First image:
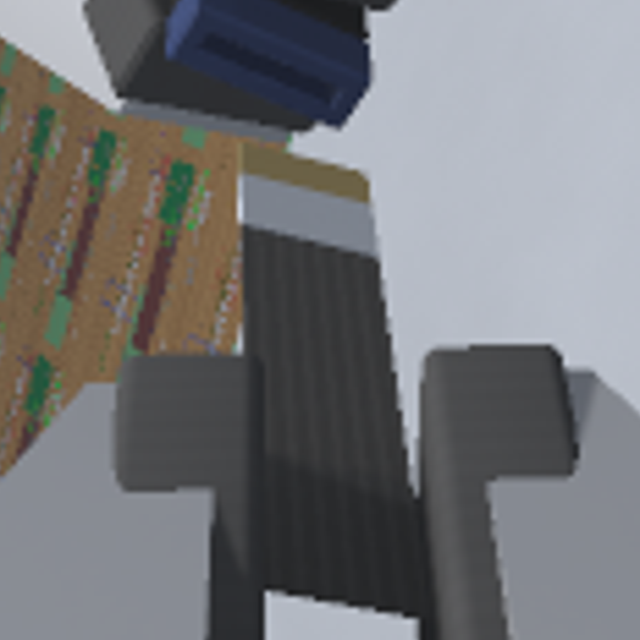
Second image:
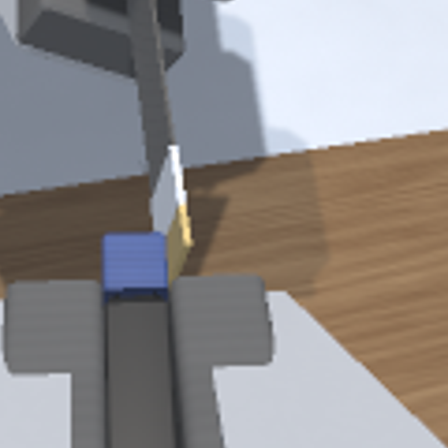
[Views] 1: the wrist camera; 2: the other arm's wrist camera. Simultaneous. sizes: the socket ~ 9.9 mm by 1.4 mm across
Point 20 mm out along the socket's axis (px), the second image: (124, 80)
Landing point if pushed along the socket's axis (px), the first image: (301, 139)
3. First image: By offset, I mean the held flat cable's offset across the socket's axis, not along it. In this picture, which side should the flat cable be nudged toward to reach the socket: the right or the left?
It should be nudged toward the left.
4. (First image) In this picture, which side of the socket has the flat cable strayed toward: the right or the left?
It has strayed toward the right.
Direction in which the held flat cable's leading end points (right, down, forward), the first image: [-0.13, -0.45, 0.88]
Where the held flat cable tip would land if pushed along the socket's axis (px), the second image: (178, 298)
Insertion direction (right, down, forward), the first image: [-0.10, -0.50, 0.86]
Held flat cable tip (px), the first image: (302, 160)
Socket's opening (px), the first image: (270, 71)
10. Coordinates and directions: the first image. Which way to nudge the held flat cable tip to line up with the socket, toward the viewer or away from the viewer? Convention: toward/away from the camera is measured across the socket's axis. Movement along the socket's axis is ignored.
Toward
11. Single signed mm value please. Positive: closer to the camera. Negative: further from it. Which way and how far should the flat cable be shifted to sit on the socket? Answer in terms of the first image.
6
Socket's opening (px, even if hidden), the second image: (132, 273)
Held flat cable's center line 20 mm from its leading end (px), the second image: (151, 88)
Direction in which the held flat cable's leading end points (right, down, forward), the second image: [0.14, 0.76, -0.63]
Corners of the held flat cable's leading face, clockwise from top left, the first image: (239, 140), (367, 172), (364, 180), (236, 148)
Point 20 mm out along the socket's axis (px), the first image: (270, 254)
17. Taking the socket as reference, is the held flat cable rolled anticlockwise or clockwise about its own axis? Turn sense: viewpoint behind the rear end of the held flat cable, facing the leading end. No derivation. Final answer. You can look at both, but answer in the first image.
Anticlockwise
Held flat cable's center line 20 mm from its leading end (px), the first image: (318, 340)
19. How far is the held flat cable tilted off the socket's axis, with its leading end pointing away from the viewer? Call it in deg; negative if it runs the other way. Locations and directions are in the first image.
3
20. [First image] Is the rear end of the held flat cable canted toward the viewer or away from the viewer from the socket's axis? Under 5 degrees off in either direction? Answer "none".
none
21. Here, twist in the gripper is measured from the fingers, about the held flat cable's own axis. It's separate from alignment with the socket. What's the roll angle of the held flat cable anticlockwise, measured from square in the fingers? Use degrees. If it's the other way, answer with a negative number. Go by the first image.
-19
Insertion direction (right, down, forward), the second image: [0.08, 0.77, -0.64]
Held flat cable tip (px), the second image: (176, 271)
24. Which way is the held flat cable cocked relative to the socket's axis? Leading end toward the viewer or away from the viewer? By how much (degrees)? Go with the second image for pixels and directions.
0 degrees
